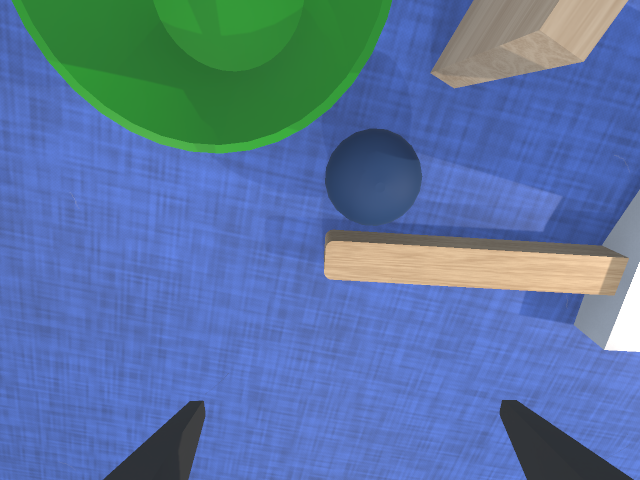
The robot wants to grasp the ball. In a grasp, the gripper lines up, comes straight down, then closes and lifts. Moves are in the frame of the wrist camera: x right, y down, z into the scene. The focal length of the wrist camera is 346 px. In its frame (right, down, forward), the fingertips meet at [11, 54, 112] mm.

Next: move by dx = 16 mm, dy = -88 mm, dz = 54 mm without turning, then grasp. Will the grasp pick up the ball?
Yes.
